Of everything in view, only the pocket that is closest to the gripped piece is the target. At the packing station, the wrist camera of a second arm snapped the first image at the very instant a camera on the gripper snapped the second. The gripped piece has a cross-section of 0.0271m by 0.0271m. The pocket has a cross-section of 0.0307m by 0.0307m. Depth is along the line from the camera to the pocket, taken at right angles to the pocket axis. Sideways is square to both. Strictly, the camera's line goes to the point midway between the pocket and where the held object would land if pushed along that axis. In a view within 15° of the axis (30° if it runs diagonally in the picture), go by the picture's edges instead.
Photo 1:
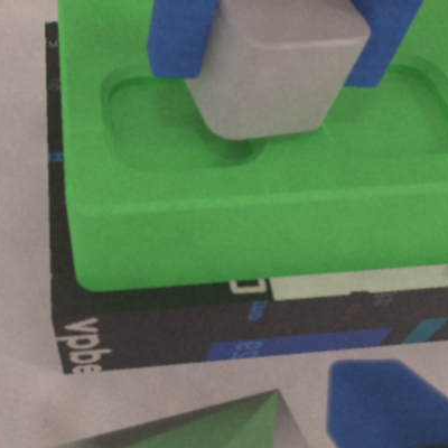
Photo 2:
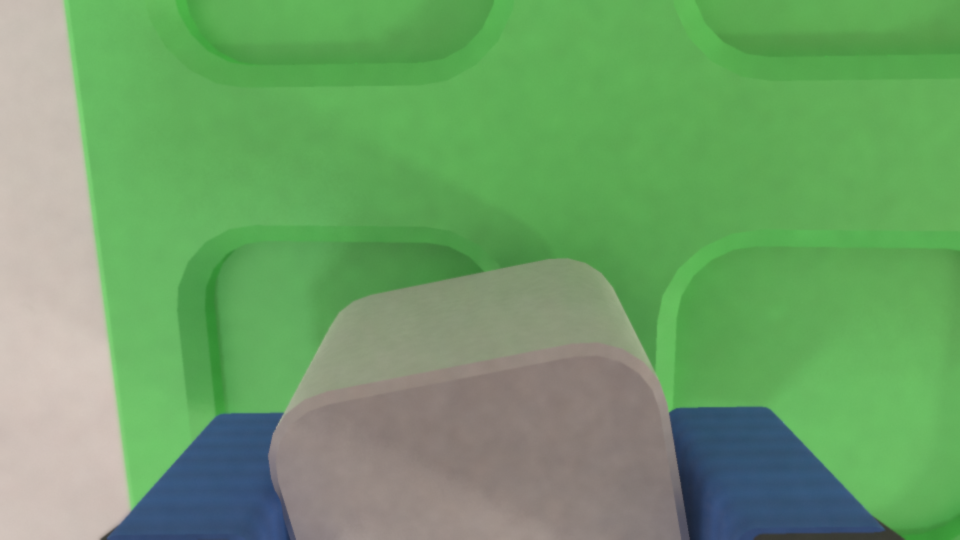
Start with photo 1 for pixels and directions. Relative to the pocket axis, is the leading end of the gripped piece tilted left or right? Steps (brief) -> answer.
Leading end at (248, 93)
20 mm back along its center line: (281, 8)
If it were straight, that would be at (268, 6)
The difference has a component of 12.6 px right
At about 5.35 px/mm, that's 12.6 / 5.35 = 2.4 mm
Its tail end leans asin(2.4 / 20) = 7° that way, so its leading end points left
=> left

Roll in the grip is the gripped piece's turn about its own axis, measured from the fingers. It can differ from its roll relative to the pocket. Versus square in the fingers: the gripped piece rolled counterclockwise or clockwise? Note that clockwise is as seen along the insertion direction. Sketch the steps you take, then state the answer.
Across its leading end, its midline runs from (194, 98) to (300, 88)
Square in the fingers, that would run from (191, 90) to (303, 95)
So it's rolled about 11° counterclockwise
=> counterclockwise

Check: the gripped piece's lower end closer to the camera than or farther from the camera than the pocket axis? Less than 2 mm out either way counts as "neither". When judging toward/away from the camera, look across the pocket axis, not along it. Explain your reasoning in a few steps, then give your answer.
Photo 1: leading end at (248, 93), pocket at (180, 112)
Photo 2: leading end at (489, 409), pocket at (348, 394)
Let g be the gap along the axis, d the offset away from photo 1's camera, and s the offset to the right in photo 1
s ≈ 14.1 mm
In photo 1 it looks 5.3 mm out along the axis: 0.76 g + 0.65 d - 0.05 s = 5.3
In photo 2 it looks -6.3 mm out along the axis: 0.47 g - 0.84 d - 0.29 s = -6.3
Solving: g = 3.8 mm, d = 4.8 mm
=> farther

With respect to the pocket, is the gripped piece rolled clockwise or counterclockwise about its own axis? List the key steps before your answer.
Across its leading end, its midline runs from (194, 98) to (300, 88)
Matched to the pocket, that would run from (191, 90) to (303, 95)
So it's rolled about 11° counterclockwise
=> counterclockwise
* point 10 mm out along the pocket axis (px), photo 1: (184, 74)
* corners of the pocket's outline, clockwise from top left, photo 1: (106, 71), (234, 65), (263, 157), (117, 166)
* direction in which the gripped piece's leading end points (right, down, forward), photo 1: [-0.14, 0.53, 0.83]
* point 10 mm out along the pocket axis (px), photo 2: (317, 437)
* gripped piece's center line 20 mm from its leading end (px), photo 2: (490, 531)
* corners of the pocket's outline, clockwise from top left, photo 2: (188, 244), (497, 248), (500, 537), (217, 522)
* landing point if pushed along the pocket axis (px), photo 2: (494, 394)
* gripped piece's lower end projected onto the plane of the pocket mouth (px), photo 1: (245, 107)
